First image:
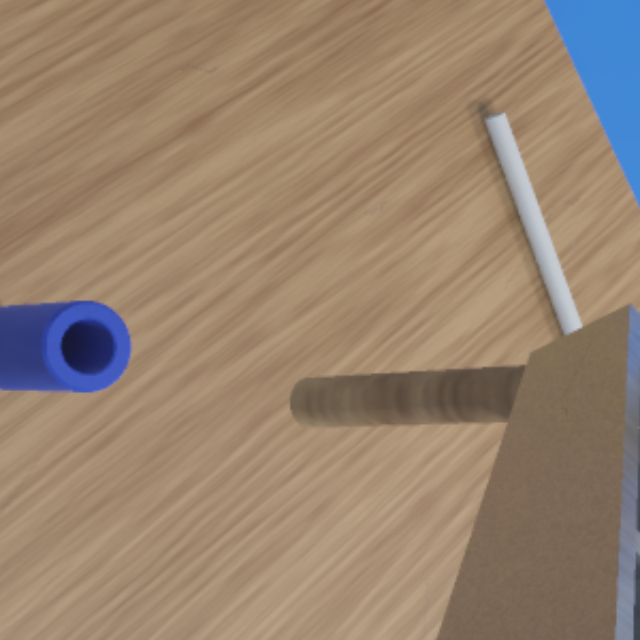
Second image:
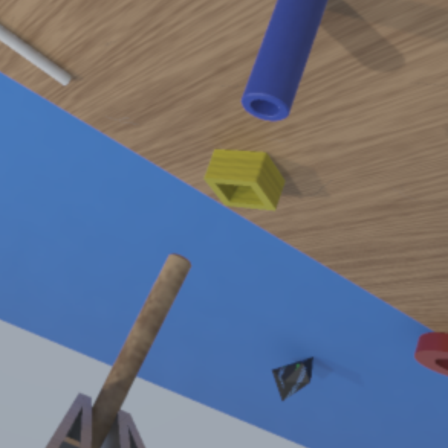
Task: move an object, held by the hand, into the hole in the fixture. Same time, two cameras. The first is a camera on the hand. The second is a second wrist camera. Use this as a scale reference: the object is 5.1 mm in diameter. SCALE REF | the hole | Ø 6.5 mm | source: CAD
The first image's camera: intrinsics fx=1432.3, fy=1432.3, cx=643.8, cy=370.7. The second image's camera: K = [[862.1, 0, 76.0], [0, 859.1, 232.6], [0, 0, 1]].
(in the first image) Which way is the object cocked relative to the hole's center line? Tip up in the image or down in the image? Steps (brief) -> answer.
Tip at (305, 402)
20 mm back along its center line: (451, 396)
If it were straight, that would be at (426, 407)
The difference has a component of 10.0 px up in the image
At about 10.79 px/mm, that's 10.0 / 10.79 = 0.9 mm
Its back end leans asin(0.9 / 20) = 3° that way, so its tip points down in the image
Final answer: Down
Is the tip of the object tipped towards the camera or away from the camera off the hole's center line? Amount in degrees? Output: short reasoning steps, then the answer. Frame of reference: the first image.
If it were straight, the object would be seen about 33° from end-on
It's seen about 42° from end-on
Its back end leans 42 - 33 = 9° away from the camera, so its tip points towards the camera
Final answer: Towards, 9°
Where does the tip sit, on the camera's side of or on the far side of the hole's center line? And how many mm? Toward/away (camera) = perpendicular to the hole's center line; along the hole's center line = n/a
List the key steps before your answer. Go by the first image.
The first image: tip at (305, 402), hole at (88, 346)
The second image: tip at (181, 257), hole at (264, 108)
Let g be the gap along the axis, d the offset away from the first image's camera, and s the offset downward in the first image
s ≈ 6.0 mm
In the first image it looks 20.3 mm out along the axis: 0.42 g + 0.91 d - 0.04 s = 20.3
In the second image it looks 33.6 mm out along the axis: 0.87 g + 0.2 d - 0.45 s = 33.6
Solving: g = 40.9 mm, d = 3.7 mm
Final answer: Far side, 3.7 mm
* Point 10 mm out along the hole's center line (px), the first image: (128, 345)
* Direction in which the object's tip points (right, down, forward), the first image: [-0.82, 0.04, 0.58]
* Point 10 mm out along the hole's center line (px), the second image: (251, 146)
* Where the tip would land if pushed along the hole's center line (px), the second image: (242, 91)
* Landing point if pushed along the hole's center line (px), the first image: (117, 396)
